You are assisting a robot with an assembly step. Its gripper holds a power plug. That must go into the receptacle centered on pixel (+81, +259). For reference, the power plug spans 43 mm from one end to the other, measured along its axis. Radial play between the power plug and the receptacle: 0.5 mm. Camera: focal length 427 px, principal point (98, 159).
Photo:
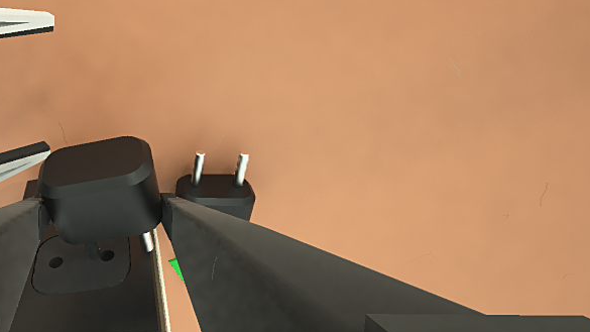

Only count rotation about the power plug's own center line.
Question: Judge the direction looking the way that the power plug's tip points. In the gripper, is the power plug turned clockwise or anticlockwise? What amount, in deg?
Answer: Anticlockwise, 1°
